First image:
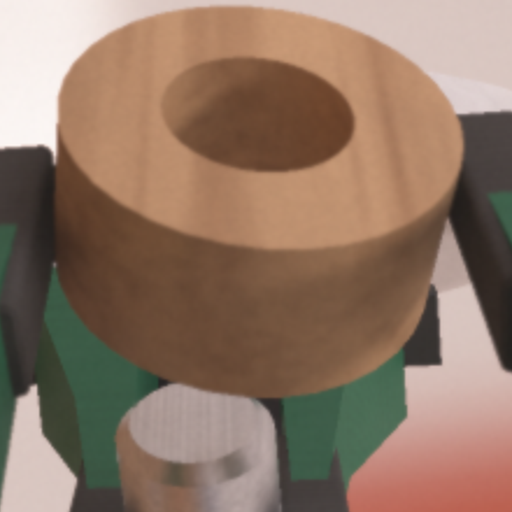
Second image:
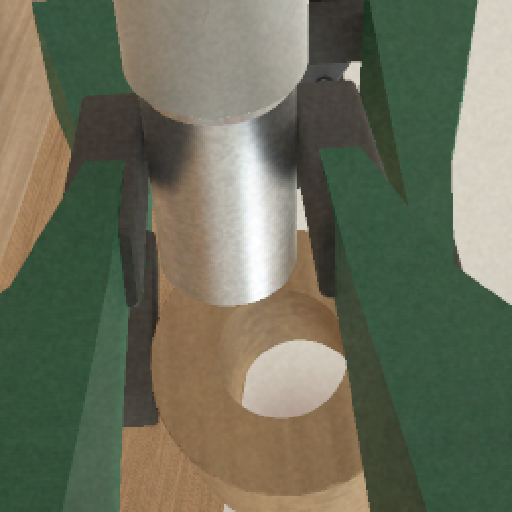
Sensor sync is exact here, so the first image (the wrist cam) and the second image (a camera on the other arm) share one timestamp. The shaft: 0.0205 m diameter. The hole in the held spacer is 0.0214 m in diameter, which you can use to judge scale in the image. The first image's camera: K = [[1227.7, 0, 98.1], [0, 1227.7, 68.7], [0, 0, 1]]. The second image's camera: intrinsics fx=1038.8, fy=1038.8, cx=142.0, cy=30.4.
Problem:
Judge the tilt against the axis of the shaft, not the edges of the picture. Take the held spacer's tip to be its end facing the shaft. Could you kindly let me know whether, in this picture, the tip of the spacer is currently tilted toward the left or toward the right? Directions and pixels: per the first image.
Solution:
The tip is tilted toward the left.
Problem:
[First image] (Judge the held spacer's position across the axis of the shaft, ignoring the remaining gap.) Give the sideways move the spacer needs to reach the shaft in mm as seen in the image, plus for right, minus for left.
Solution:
-7.5 mm
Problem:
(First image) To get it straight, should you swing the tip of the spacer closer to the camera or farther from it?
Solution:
closer
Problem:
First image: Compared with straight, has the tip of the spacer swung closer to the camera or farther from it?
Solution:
farther
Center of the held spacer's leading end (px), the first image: (238, 254)
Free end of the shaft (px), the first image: (193, 419)
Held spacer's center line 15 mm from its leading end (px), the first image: (251, 156)
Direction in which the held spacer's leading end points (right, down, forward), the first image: [-0.03, 0.82, 0.57]
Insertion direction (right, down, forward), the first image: [0.12, 0.93, 0.36]
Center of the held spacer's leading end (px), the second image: (281, 351)
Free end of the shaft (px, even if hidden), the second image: (228, 258)
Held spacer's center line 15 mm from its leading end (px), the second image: (294, 384)
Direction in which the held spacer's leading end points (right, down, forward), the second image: [-0.26, -0.61, -0.75]
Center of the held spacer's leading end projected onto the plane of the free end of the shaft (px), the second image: (278, 257)
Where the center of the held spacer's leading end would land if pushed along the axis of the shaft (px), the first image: (252, 416)
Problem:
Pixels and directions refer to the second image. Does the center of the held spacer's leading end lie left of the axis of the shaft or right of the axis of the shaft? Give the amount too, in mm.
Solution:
Right, 7.5 mm
